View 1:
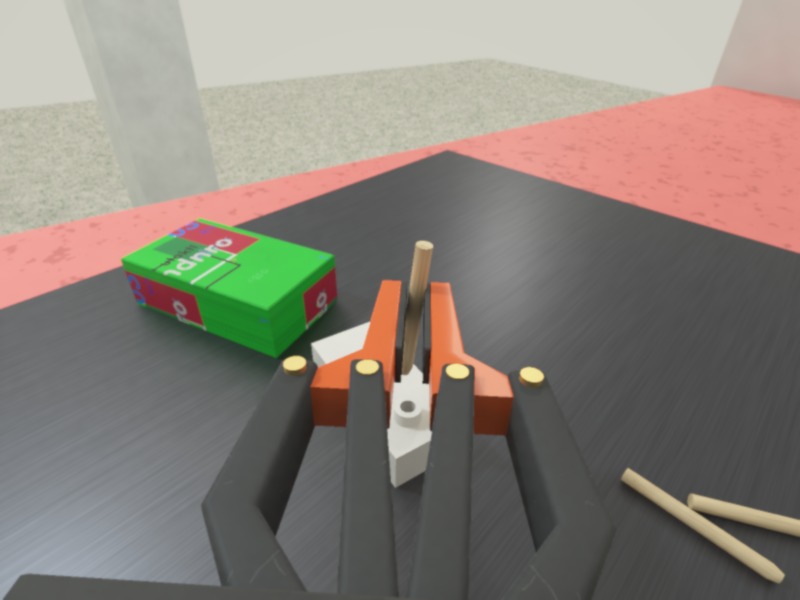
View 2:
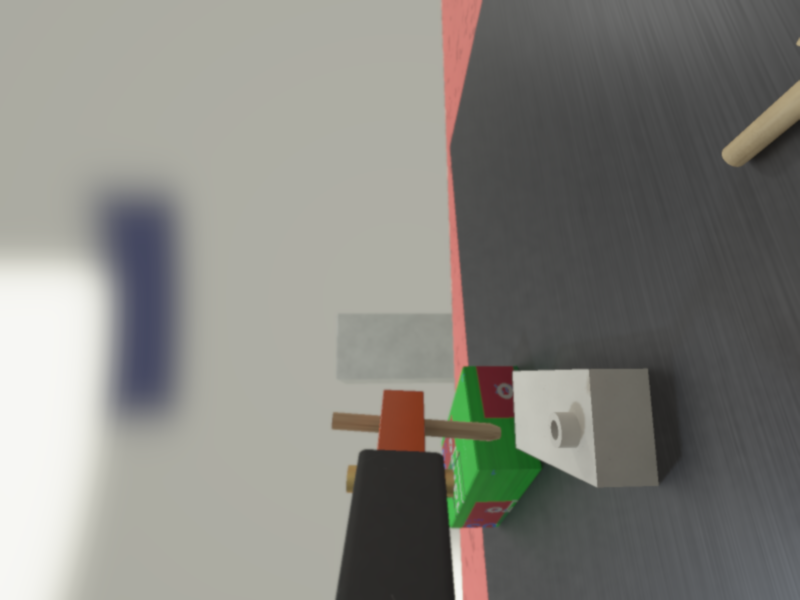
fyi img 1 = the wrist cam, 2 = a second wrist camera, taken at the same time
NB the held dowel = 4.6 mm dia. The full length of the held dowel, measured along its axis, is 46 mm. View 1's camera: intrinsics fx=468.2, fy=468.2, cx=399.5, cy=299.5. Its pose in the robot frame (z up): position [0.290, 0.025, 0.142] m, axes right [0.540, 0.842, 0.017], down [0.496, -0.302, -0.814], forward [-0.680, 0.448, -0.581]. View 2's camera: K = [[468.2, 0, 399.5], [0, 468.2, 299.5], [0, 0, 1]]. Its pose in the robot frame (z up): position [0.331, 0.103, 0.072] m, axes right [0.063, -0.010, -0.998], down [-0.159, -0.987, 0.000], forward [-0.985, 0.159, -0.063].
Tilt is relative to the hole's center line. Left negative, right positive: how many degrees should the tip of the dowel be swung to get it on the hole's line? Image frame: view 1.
5°
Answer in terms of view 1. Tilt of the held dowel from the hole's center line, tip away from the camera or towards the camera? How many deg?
towards, 1°
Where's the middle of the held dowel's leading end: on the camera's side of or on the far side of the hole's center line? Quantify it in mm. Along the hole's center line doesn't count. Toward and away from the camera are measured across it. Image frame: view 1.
far side, 0.9 mm
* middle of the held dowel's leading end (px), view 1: (404, 372)
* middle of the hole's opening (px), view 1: (407, 406)
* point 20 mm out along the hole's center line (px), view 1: (409, 362)
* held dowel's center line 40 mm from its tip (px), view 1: (421, 264)
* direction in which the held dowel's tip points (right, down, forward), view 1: [-0.11, 0.82, 0.56]
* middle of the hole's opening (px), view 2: (554, 430)
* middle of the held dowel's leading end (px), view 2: (499, 432)
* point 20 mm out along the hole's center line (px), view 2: (482, 431)
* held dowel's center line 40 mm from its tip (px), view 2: (354, 422)
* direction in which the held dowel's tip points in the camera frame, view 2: [0.99, 0.09, 0.08]
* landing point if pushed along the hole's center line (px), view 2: (552, 431)
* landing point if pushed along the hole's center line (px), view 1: (403, 404)
